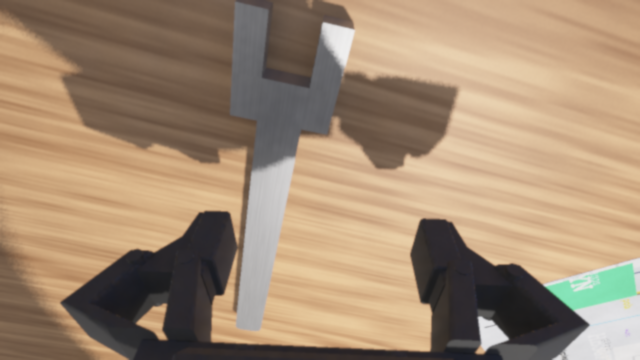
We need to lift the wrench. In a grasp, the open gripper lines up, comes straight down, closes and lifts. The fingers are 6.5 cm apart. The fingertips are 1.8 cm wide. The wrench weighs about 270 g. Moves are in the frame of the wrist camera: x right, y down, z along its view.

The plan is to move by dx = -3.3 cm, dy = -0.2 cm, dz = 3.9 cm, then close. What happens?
It's held firmly, and lifts cleanly.

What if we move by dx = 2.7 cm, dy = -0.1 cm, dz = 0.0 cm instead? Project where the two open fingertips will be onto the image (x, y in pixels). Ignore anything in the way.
[309, 228] and [489, 235]

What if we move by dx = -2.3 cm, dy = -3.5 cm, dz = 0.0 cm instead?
[172, 135] and [351, 141]

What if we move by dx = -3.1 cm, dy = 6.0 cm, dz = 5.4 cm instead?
[201, 329] and [324, 334]

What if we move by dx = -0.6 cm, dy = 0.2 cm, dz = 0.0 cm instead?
[218, 235] and [397, 242]

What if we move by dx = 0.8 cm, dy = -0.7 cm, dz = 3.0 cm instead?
[269, 204] and [413, 209]
